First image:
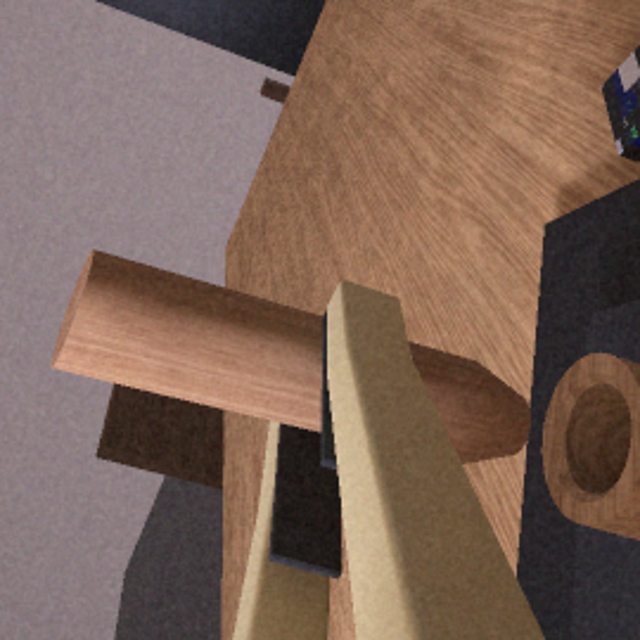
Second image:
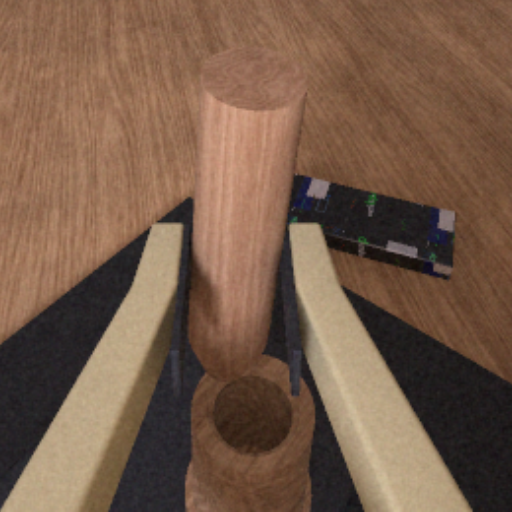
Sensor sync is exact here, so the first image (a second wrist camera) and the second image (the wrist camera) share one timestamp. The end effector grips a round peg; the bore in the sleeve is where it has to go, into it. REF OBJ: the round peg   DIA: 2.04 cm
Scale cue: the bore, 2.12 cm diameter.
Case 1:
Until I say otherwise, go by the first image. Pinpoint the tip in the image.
(512, 424)
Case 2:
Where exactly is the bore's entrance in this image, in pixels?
(589, 434)
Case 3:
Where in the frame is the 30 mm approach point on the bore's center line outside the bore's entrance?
(457, 395)
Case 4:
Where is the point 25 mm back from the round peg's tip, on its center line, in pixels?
(408, 396)
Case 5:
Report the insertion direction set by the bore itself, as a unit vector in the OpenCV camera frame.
[0.92, 0.34, 0.21]
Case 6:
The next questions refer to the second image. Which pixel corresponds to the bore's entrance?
(253, 408)
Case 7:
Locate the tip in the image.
(225, 358)
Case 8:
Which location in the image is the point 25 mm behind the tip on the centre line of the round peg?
(231, 299)
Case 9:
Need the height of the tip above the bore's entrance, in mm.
11.9
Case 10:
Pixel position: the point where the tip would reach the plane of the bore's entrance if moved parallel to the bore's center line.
(224, 387)
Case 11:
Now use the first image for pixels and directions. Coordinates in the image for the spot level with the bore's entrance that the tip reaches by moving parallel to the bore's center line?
(560, 438)
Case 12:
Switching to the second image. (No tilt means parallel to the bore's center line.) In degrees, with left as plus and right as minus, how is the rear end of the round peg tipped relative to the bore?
-3°
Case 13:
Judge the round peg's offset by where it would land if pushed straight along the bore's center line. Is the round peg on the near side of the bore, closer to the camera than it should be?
No
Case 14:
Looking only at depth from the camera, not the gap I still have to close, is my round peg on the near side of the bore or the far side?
It's on the far side.
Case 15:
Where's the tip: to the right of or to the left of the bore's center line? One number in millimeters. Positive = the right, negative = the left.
-8.0
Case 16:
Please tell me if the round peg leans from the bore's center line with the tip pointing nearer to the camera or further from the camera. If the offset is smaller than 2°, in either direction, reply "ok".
Further
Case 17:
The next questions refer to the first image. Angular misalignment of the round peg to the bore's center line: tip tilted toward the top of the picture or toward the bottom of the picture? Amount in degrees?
1° up
